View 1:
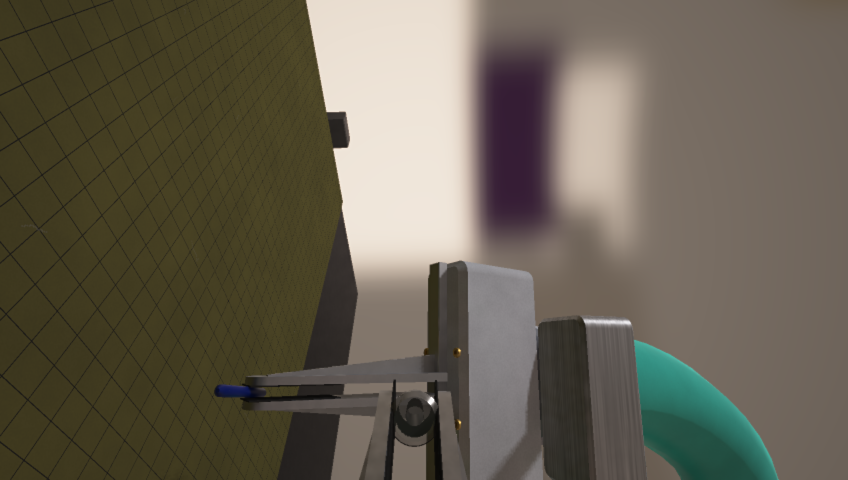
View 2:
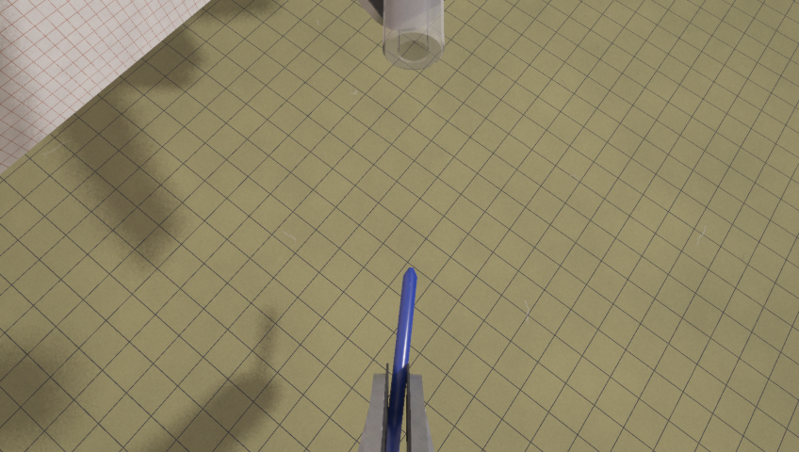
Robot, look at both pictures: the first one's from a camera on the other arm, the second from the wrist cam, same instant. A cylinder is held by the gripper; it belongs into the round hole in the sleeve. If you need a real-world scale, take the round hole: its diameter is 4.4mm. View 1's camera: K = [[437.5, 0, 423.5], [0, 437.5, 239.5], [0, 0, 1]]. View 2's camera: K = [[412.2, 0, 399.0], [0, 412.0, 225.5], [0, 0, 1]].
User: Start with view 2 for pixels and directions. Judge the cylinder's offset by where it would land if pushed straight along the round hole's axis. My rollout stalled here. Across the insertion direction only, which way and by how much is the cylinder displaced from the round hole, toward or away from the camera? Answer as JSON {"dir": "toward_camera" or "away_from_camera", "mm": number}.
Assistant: {"dir": "away_from_camera", "mm": 65.7}
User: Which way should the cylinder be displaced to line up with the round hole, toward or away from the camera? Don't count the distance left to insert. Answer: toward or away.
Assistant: toward
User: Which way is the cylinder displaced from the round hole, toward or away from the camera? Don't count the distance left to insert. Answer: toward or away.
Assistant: away
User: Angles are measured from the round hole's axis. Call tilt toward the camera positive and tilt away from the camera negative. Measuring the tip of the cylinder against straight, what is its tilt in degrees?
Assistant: +2°
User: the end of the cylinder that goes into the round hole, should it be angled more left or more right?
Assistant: left
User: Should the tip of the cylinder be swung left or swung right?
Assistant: It should be swung left.
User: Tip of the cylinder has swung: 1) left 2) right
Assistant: 2
